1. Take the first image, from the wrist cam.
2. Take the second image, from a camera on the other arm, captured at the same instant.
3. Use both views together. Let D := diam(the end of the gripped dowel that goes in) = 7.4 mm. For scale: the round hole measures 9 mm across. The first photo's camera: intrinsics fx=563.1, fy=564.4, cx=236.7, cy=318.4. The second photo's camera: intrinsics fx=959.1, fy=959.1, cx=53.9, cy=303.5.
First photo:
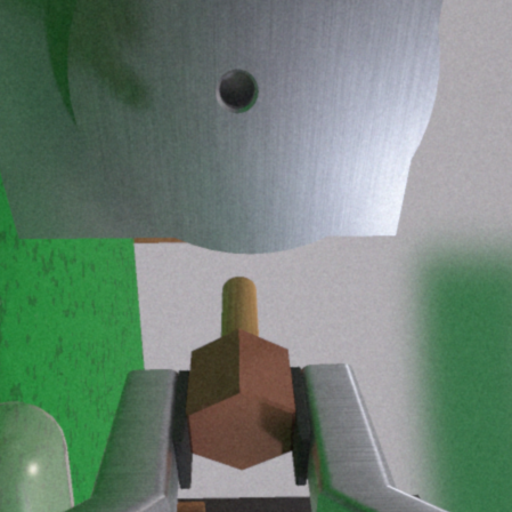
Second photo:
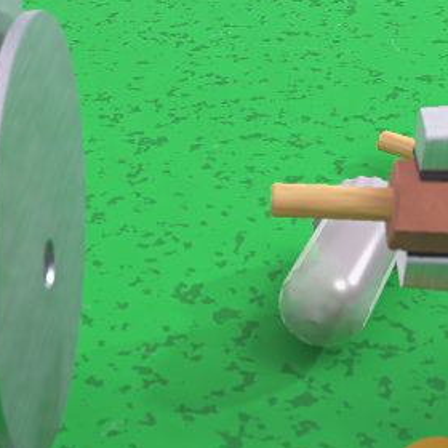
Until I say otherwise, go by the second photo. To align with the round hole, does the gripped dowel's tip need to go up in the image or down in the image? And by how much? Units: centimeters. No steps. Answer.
1.45 cm down
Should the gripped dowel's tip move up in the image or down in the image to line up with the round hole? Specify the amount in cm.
1.45 cm down
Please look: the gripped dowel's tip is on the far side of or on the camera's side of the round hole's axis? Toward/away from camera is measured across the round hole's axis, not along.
far side
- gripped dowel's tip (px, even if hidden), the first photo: [239, 288]
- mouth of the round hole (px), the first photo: [237, 91]
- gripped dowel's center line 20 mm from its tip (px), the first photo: [240, 349]
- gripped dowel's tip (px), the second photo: [270, 200]
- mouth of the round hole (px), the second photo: [49, 263]
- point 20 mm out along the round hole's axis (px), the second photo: [145, 266]
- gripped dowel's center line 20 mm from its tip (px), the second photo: [365, 203]
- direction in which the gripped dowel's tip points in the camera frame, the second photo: [-0.98, -0.06, 0.20]
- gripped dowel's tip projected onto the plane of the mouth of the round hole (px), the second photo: [71, 196]
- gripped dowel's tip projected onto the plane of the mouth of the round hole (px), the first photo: [235, 194]
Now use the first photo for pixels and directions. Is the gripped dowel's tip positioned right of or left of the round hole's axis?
left
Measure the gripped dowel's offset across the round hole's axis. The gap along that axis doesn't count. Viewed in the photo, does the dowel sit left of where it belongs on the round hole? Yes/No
Yes
